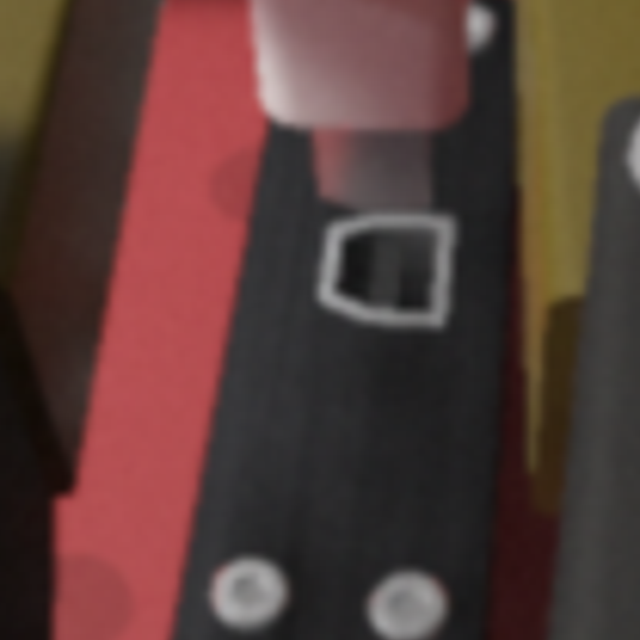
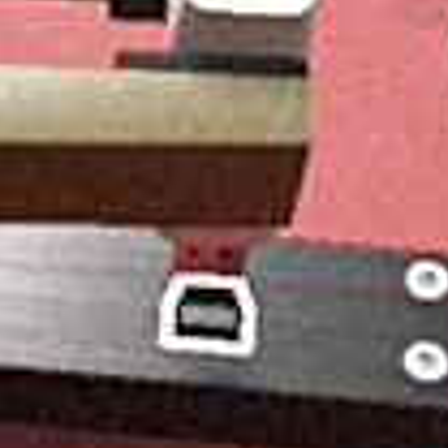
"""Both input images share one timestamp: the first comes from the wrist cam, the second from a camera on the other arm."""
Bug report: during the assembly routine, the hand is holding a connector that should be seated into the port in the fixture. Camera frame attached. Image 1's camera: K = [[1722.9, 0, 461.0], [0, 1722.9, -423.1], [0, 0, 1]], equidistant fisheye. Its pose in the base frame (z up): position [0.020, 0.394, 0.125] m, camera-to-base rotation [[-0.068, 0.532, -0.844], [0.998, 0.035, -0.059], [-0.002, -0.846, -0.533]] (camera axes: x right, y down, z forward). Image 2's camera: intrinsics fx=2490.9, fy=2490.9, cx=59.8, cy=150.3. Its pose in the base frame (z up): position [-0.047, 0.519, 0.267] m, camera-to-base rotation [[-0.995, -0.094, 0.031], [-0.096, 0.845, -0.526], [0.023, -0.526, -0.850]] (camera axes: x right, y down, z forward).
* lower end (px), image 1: (376, 168)
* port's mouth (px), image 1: (386, 267)
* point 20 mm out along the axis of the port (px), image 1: (376, 101)
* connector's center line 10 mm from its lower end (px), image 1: (370, 75)
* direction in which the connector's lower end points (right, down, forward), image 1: [0.00, 0.85, 0.53]
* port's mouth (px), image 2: (208, 312)
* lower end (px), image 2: (206, 250)
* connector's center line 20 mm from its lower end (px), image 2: (221, 155)
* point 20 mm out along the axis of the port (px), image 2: (222, 225)
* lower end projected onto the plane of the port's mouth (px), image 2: (197, 310)
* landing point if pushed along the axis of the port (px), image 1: (383, 280)
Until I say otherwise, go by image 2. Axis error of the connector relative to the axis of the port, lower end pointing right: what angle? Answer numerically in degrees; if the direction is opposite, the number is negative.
0
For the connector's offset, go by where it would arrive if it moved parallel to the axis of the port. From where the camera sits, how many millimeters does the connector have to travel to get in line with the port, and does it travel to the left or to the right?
1 mm, to the right
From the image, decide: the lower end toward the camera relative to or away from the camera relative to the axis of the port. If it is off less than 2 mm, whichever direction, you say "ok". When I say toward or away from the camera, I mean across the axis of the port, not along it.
ok
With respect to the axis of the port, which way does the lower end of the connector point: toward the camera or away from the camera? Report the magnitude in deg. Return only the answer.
0 degrees
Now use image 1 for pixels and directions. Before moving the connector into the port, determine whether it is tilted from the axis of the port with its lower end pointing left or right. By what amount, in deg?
0 degrees
